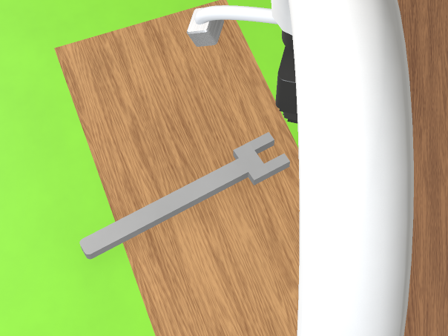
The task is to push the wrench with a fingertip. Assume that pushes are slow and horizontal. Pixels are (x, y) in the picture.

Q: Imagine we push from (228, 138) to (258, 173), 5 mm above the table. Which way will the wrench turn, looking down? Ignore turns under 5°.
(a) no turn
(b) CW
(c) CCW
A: b
